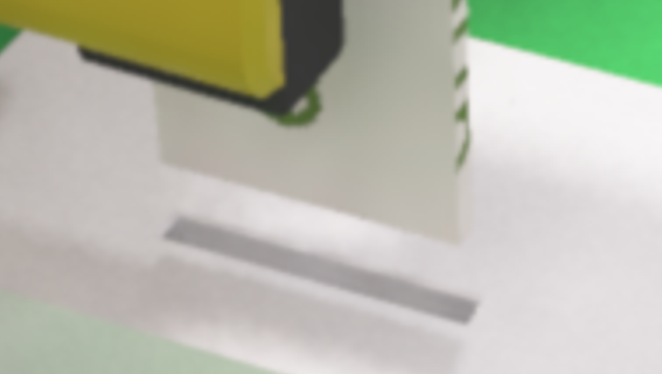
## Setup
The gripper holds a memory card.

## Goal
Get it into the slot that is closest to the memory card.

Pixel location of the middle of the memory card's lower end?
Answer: (315, 198)
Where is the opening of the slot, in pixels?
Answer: (319, 266)
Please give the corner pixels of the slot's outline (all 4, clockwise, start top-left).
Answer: (179, 212), (481, 298), (464, 321), (160, 234)
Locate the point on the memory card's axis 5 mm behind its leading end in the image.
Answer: (311, 142)
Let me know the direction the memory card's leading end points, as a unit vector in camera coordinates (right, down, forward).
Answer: [-0.04, 0.79, 0.61]
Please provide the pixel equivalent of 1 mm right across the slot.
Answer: 13.9
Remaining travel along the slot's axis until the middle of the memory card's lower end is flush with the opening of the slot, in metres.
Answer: 0.0063 m
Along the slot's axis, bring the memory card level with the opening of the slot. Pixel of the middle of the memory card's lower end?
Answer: (319, 265)
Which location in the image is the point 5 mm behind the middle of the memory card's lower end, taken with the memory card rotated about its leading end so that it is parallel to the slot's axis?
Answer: (311, 142)
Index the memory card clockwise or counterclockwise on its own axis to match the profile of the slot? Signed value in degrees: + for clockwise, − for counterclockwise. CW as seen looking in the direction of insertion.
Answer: 0.0
